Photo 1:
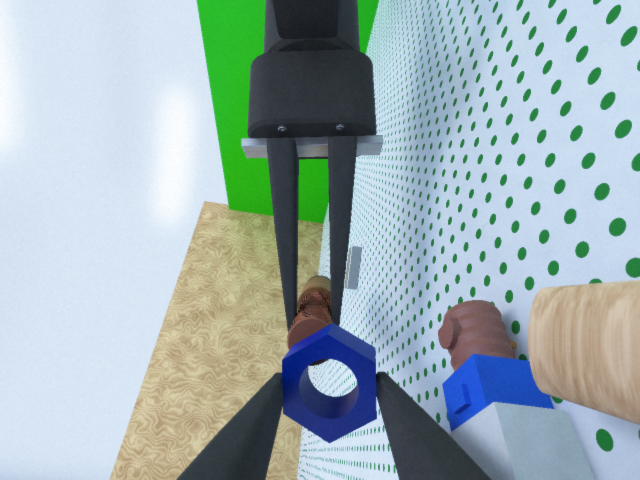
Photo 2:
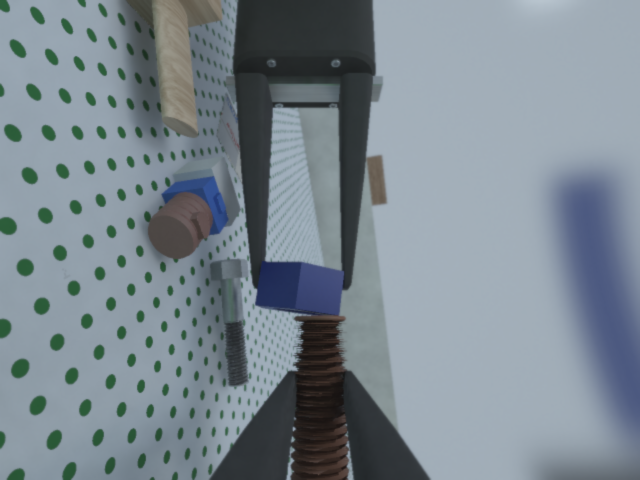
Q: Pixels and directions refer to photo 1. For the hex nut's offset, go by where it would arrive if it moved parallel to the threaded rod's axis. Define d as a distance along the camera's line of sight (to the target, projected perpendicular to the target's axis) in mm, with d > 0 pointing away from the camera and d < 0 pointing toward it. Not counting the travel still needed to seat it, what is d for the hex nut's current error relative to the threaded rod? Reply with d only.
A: 12
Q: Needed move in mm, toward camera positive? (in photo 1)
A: 12 mm
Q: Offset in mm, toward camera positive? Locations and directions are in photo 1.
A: -12 mm
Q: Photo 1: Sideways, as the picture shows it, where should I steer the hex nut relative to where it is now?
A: Further left
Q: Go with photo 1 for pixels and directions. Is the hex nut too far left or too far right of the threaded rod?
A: right
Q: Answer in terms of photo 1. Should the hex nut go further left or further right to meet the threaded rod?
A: left
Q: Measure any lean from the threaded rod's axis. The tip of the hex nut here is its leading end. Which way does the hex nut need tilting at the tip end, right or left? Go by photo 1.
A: Left
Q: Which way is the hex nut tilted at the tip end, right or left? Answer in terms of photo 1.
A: Right
